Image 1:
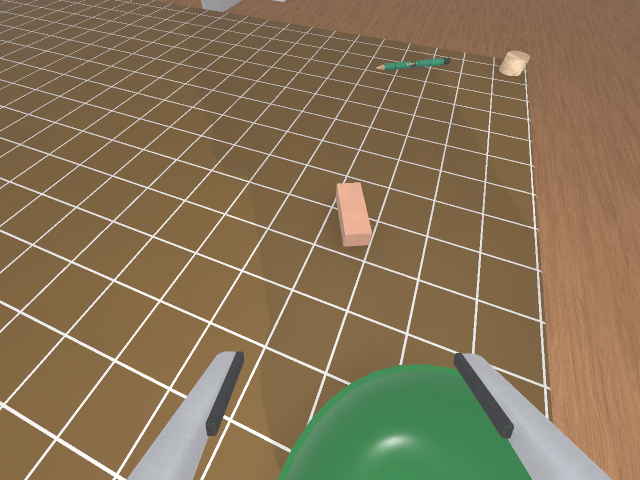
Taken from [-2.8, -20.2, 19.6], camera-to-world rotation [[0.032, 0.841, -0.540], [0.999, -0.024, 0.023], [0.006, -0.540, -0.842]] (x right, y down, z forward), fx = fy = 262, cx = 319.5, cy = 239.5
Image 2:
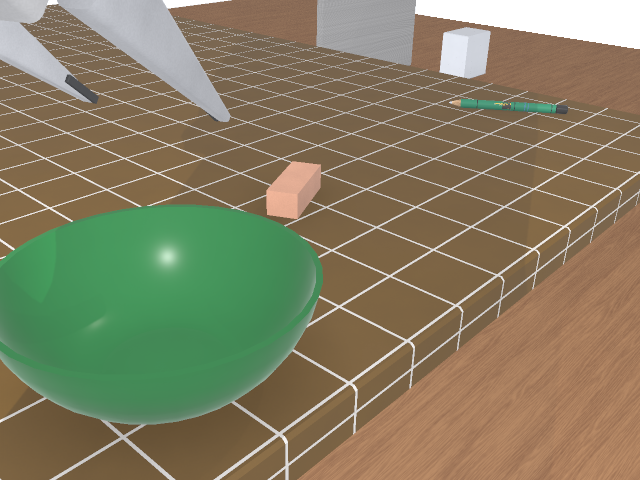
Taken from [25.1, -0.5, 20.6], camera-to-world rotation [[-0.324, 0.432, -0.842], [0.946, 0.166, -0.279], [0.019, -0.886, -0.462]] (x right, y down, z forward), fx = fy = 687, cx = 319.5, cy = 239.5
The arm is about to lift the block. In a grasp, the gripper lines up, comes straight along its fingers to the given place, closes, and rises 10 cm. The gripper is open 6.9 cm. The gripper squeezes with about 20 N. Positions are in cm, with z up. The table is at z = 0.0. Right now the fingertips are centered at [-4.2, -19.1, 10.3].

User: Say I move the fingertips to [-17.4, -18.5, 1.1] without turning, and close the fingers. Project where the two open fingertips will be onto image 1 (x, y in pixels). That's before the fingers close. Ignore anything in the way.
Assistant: [293, 213] and [370, 213]

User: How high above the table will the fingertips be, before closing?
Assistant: 1.1 cm

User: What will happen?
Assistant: It's held firmly, and lifts cleanly.

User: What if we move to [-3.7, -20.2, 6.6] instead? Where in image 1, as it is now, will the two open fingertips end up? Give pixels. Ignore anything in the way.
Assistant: [238, 382] and [396, 383]

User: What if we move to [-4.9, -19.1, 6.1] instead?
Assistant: [266, 353] and [410, 354]

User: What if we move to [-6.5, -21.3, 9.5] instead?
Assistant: [203, 297] and [374, 298]

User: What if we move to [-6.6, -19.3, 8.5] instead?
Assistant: [257, 302] and [415, 304]

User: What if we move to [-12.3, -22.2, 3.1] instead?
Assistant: [239, 252] and [334, 253]

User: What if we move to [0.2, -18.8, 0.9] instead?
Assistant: [282, 471] and [409, 472]
